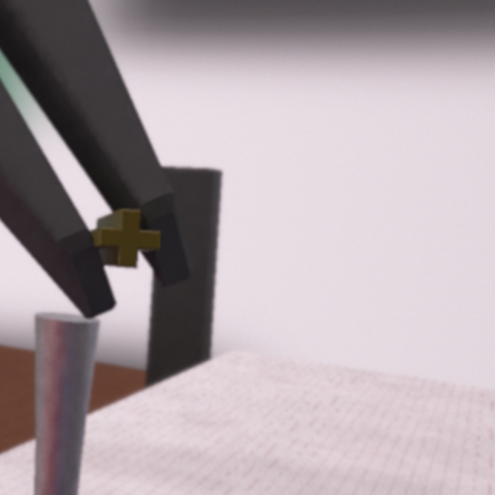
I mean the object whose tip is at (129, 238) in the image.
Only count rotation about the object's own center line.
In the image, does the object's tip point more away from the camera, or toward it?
Toward

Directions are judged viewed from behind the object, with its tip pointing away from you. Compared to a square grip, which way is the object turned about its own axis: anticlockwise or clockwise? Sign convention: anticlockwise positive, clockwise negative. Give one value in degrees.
28.0
